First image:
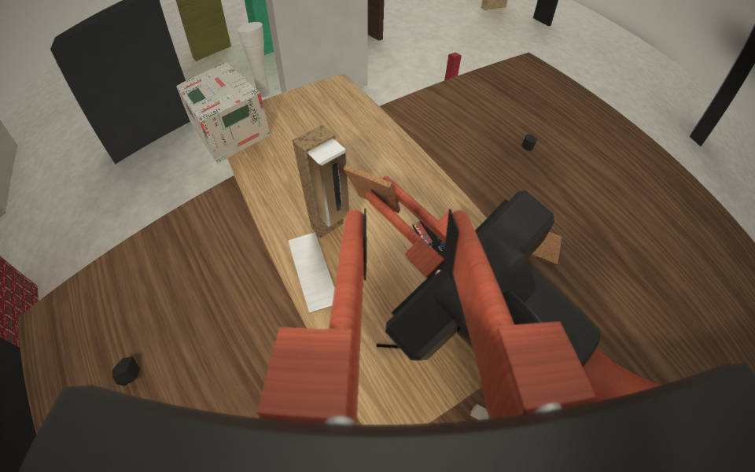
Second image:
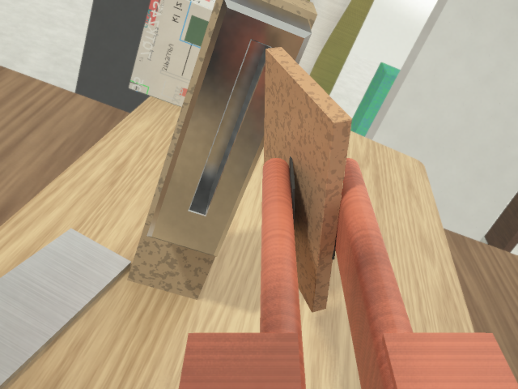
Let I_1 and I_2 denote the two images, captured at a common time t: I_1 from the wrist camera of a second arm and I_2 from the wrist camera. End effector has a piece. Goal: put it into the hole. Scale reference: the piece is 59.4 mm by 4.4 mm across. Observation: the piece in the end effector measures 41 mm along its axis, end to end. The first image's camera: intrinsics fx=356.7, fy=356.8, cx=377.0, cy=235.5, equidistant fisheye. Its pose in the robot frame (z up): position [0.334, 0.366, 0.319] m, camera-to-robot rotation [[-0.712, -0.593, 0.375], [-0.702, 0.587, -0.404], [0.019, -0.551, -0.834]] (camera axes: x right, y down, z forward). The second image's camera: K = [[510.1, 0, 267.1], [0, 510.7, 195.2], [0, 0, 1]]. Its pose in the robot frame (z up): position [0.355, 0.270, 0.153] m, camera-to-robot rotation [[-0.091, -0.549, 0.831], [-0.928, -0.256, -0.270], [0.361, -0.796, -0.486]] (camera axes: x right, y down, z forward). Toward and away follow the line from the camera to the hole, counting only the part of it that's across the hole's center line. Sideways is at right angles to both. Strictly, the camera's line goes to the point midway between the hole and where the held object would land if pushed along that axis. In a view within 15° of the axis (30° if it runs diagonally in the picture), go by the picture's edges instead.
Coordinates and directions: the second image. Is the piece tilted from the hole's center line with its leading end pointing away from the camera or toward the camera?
Toward
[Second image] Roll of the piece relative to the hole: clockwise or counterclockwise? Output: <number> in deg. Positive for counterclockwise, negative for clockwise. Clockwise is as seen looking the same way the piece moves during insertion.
21
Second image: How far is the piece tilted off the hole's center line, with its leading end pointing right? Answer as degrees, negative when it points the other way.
-20
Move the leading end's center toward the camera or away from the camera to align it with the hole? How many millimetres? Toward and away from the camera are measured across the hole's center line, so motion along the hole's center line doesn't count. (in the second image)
Away, 1.7 mm
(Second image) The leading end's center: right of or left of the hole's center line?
Right
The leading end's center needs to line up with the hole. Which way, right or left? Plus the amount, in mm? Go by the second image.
Left, 13.6 mm
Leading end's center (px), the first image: (353, 181)
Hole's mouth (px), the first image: (337, 188)
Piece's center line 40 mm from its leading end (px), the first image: (394, 199)
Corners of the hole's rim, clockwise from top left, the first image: (331, 165), (337, 162), (342, 208), (337, 211)
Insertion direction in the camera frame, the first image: [-0.64, -0.65, 0.41]
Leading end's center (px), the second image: (270, 143)
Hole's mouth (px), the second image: (226, 136)
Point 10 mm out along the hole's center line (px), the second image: (223, 150)
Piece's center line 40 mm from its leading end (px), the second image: (328, 228)
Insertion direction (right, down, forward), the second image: [0.00, -0.52, 0.85]
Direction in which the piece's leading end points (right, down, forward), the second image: [-0.34, -0.58, 0.74]
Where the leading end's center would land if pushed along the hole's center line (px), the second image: (270, 135)
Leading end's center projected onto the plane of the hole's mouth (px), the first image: (348, 177)
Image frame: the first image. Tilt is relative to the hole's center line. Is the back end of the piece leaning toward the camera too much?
No
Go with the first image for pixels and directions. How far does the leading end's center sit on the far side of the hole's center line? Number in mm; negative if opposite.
0.7
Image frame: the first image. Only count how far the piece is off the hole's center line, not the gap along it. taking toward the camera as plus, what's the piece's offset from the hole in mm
-0.7 mm
